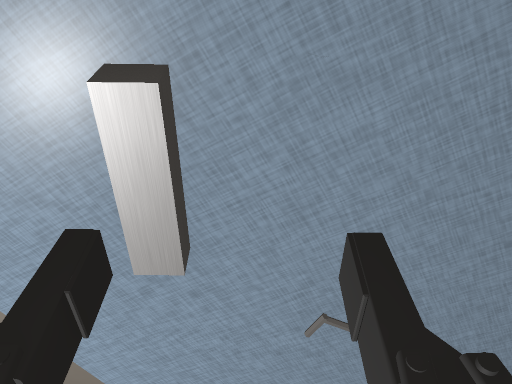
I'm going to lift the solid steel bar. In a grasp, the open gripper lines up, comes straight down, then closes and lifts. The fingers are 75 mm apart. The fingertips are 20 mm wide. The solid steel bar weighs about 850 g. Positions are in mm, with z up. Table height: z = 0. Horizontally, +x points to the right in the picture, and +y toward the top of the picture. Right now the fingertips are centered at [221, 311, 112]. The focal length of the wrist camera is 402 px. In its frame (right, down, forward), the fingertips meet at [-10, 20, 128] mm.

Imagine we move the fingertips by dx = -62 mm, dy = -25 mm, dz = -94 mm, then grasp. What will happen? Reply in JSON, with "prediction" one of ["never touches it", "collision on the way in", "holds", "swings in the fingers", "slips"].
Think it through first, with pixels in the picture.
Open fingertips: [56, 163] and [193, 164]
Their height above the table: 18 mm
Way in: clear.
The fingers overlap it by 8 mm from their tips.
Width at the pads: 33 mm
Once gripped, the pads press on it head-on.
Weight: about 850 g
Center of mass: [149, 182], 16 mm horizontally from the middle of where it's gripped
The pads can hold that.
Answer: {"prediction": "holds"}

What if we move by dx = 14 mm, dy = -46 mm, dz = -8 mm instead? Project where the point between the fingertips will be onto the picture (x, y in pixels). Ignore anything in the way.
[265, 321]

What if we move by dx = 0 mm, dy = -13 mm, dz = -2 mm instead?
[226, 277]

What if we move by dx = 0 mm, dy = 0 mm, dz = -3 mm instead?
[225, 248]

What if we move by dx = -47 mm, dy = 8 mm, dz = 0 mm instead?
[70, 234]

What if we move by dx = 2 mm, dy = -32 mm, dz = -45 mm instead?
[239, 235]

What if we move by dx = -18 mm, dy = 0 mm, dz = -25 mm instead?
[181, 206]

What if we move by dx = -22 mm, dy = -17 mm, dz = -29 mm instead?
[176, 233]

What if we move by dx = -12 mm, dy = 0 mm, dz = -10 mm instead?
[191, 233]
